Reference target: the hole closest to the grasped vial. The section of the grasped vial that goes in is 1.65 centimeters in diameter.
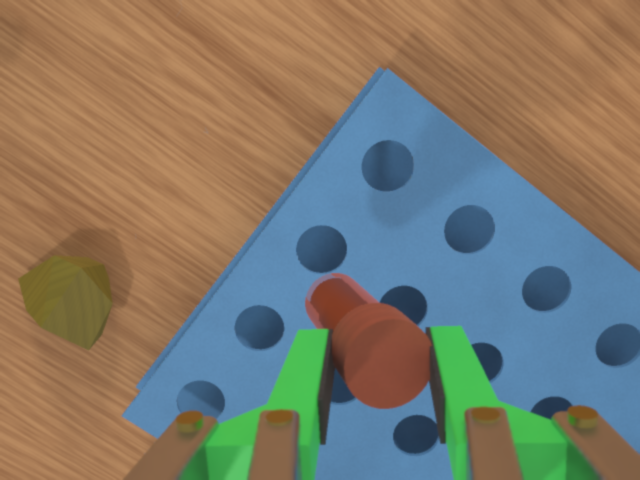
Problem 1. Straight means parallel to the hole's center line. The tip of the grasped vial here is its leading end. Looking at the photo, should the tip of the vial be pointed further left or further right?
It should be pointed further right.
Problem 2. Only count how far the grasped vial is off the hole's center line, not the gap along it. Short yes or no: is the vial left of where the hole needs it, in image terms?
No
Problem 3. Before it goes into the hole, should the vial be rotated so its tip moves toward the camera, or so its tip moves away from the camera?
It should be rotated so its tip moves toward the camera.
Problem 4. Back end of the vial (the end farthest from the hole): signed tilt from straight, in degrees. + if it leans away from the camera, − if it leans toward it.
-3°
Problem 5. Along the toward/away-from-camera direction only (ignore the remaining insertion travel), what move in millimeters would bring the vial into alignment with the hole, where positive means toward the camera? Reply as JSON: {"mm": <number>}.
{"mm": 3.7}
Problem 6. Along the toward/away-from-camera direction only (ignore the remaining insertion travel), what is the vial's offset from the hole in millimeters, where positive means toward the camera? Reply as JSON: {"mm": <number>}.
{"mm": -3.7}
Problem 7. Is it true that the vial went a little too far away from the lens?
Yes
